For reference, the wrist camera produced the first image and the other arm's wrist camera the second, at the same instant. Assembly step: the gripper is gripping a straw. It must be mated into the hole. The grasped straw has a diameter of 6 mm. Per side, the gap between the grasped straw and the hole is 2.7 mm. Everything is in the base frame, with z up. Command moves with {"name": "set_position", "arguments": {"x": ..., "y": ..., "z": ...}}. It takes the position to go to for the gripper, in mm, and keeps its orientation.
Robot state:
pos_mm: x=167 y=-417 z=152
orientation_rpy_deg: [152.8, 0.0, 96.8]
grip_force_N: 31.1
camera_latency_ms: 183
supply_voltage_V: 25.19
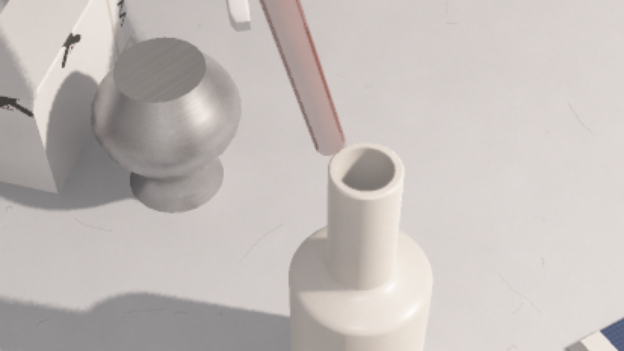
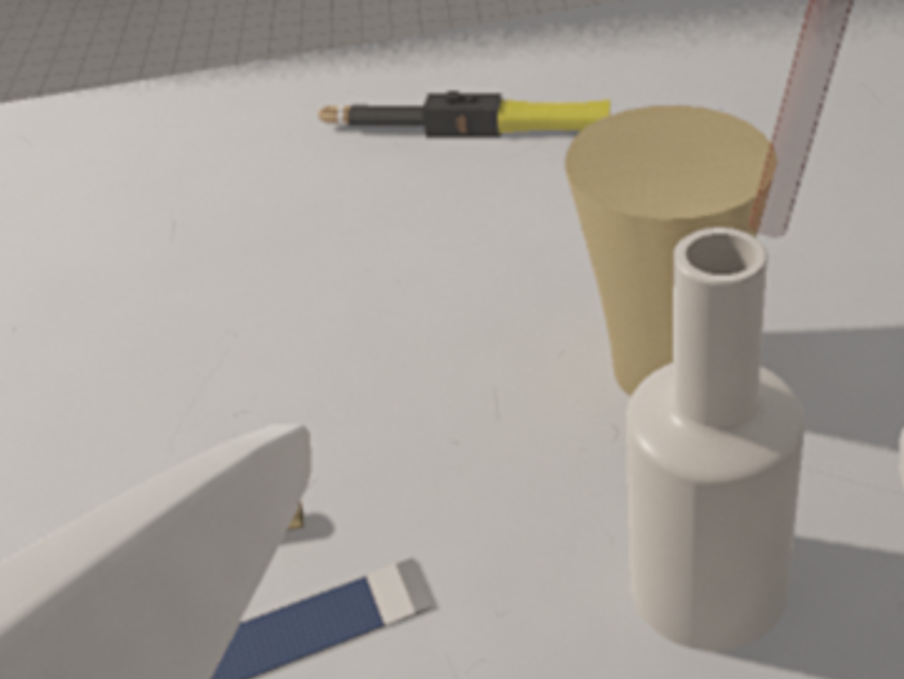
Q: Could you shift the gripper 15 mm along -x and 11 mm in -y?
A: {"name": "set_position", "arguments": {"x": 152, "y": -428, "z": 152}}
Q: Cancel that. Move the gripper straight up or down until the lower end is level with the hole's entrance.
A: {"name": "set_position", "arguments": {"x": 167, "y": -417, "z": 146}}
